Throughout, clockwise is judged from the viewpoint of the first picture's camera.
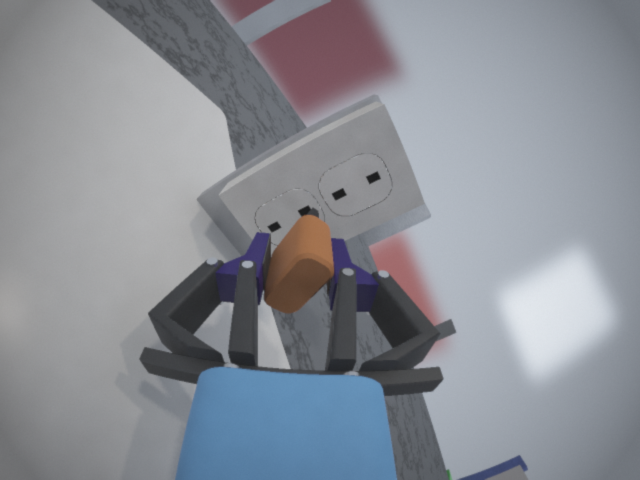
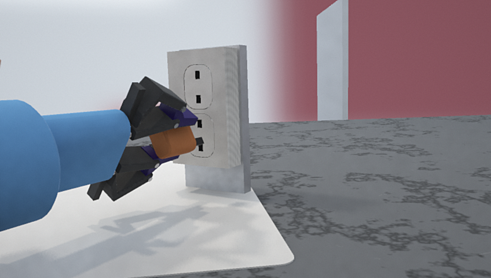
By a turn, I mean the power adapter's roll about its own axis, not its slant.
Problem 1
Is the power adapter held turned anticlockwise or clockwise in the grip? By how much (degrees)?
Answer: Clockwise, 31 degrees
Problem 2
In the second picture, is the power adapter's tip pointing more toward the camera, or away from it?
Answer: Away
